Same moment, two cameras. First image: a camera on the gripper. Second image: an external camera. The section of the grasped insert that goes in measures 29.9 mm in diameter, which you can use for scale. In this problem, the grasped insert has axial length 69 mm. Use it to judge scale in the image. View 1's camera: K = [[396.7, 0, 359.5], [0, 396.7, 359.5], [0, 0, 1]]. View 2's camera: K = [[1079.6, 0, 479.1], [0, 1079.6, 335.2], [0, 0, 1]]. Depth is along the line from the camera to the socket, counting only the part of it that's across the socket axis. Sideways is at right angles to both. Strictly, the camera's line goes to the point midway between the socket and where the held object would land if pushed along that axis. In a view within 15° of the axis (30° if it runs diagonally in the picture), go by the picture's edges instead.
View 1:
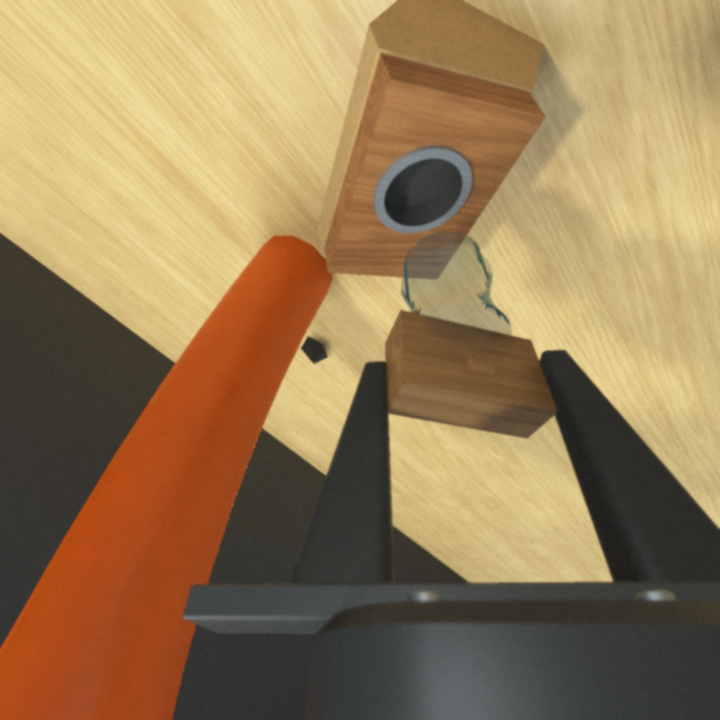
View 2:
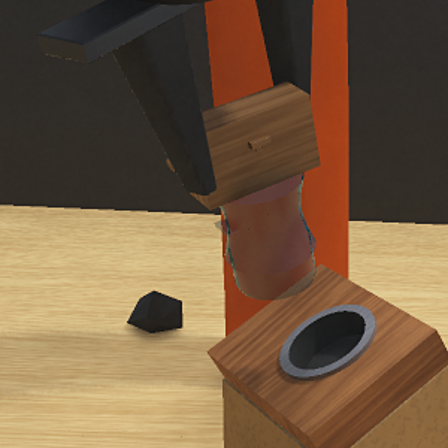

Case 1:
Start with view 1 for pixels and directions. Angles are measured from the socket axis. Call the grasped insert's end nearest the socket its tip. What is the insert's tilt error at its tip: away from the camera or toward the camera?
The tip is off by 17° away from the camera.
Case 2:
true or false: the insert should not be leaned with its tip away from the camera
true
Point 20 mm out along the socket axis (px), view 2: (303, 301)
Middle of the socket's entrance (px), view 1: (423, 195)
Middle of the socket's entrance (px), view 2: (326, 339)
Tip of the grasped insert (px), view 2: (276, 277)
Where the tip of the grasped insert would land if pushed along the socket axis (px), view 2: (313, 338)
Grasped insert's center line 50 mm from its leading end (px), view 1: (461, 360)
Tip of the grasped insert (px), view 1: (441, 264)
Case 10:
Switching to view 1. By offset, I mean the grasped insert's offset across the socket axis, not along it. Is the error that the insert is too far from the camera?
Yes
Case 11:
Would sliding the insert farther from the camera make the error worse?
Yes
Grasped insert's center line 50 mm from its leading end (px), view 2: (252, 159)
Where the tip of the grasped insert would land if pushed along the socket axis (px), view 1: (421, 209)
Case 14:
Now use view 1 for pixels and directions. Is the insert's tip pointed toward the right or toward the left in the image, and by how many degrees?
Toward the right, 5°
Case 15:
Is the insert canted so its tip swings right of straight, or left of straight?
Right
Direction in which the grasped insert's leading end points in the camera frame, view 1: [0.02, -0.74, 0.67]
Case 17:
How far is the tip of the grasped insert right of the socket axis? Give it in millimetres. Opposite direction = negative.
-2
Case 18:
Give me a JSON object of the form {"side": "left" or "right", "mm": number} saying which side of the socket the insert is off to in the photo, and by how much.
{"side": "left", "mm": 2}
